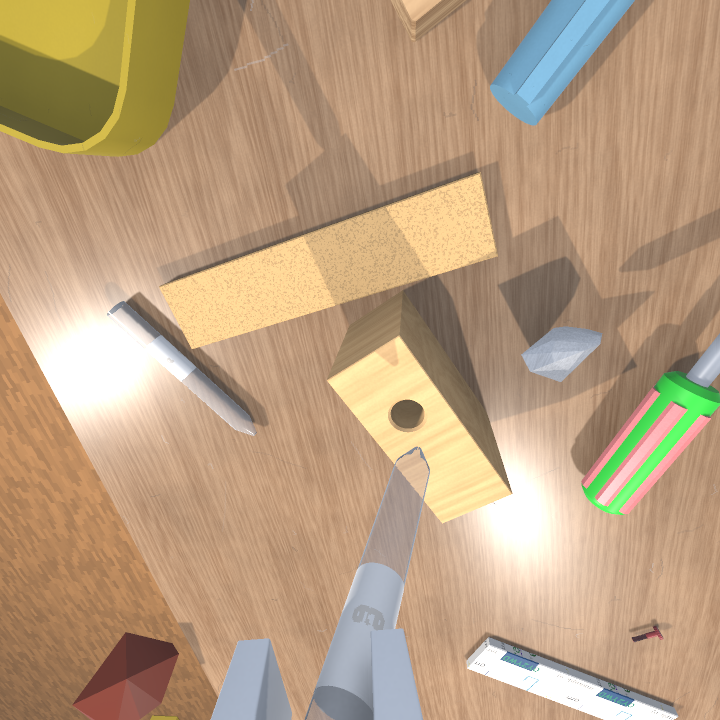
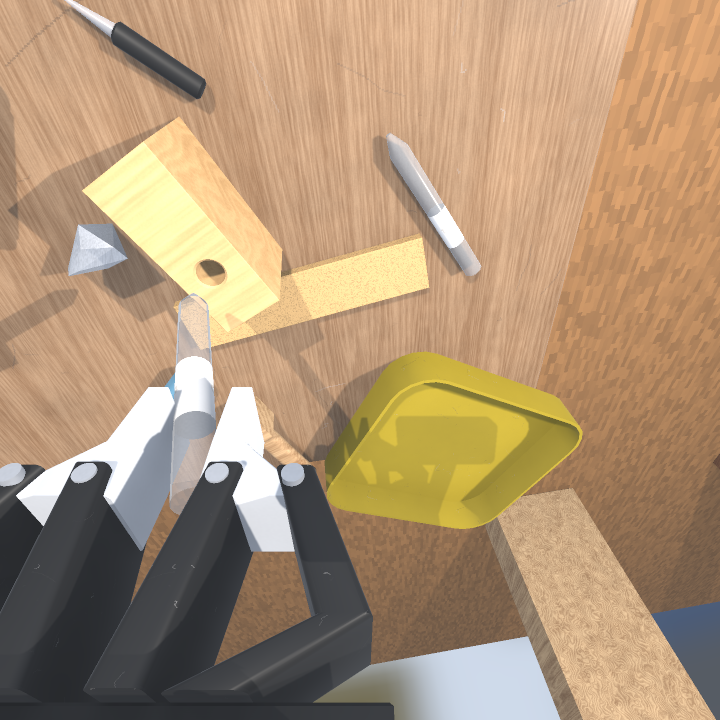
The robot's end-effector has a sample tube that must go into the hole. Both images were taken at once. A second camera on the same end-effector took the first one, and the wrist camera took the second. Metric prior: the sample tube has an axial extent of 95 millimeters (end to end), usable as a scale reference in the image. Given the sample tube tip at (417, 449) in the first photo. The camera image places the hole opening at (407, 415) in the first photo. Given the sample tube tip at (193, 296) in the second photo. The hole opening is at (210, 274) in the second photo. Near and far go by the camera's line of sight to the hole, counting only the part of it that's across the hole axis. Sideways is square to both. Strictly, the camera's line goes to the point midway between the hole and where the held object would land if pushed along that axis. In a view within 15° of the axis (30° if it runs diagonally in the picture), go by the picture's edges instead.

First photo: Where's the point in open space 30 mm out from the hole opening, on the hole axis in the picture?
(406, 470)
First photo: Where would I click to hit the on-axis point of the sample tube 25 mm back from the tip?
(401, 506)
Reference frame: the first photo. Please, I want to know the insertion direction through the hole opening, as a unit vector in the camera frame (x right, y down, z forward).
[0.12, -0.41, 0.90]
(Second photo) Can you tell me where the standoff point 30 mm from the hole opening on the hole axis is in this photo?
(197, 310)
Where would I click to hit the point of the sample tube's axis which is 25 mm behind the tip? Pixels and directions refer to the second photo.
(193, 330)
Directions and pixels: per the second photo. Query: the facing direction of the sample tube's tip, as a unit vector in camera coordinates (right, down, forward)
[-0.31, -0.60, 0.74]
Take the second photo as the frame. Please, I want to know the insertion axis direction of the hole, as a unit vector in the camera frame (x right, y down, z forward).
[-0.13, -0.62, 0.78]
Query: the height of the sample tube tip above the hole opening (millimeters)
19
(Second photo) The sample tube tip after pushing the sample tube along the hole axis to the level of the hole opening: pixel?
(202, 273)
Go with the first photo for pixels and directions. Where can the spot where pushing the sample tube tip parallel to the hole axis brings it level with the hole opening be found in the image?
(416, 416)
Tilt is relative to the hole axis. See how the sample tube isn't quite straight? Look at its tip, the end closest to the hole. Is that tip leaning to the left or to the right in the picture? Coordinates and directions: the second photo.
Left
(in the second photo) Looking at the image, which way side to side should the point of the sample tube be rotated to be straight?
Right
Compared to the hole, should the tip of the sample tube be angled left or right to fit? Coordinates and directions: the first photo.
Left.
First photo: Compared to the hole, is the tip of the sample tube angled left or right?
Right.
